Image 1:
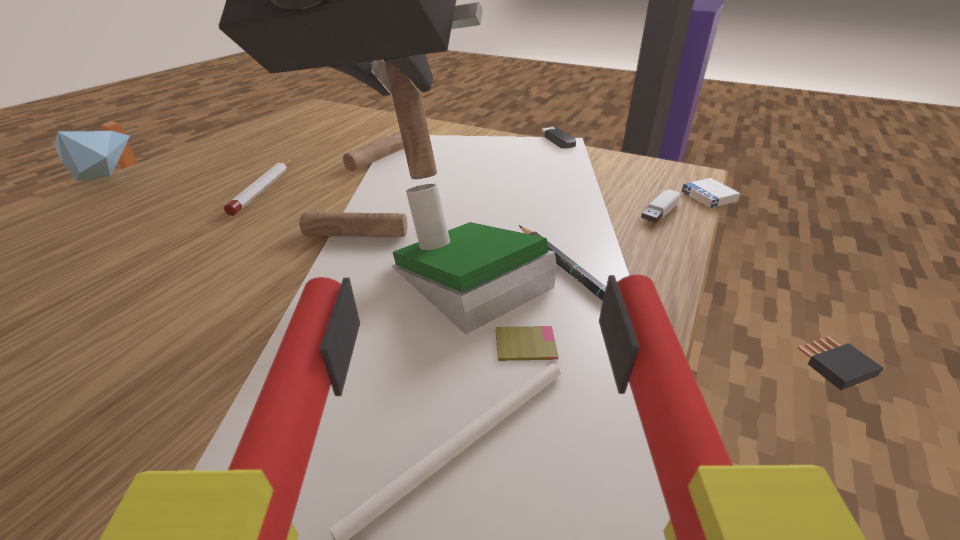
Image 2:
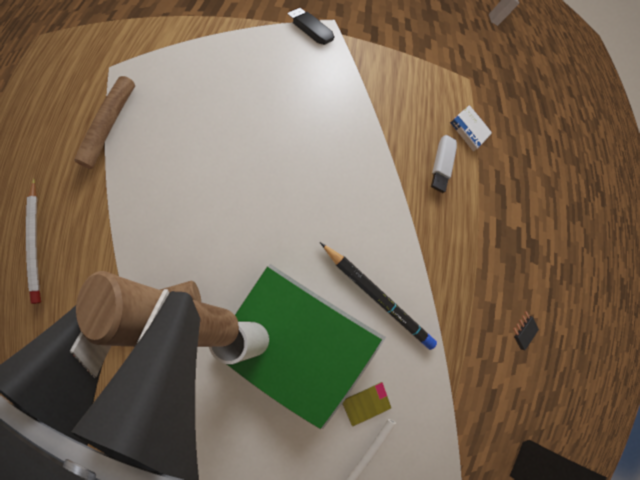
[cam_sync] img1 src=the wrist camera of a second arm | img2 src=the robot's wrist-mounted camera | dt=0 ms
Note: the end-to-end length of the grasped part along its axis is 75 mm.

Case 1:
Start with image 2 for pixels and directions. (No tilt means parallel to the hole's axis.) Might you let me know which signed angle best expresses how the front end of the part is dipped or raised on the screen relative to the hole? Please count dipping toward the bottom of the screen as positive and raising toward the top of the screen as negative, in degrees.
+3°
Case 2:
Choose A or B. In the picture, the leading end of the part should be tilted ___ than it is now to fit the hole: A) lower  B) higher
B
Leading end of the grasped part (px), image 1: (424, 176)
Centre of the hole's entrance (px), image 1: (421, 187)
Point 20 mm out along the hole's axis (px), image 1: (414, 156)
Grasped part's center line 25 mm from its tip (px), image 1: (415, 137)
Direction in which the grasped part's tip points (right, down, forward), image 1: [0.18, 0.93, 0.32]
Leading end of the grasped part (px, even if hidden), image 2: (222, 327)
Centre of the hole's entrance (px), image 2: (227, 342)
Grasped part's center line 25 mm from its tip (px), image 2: (194, 324)
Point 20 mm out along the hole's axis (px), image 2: (208, 345)
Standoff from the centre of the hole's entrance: 5.3 mm
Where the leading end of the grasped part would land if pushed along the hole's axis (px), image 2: (226, 327)
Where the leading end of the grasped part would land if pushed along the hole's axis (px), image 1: (426, 184)
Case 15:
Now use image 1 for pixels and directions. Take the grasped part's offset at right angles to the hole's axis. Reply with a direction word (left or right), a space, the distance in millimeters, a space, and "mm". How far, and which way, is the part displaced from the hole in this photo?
right 3.2 mm
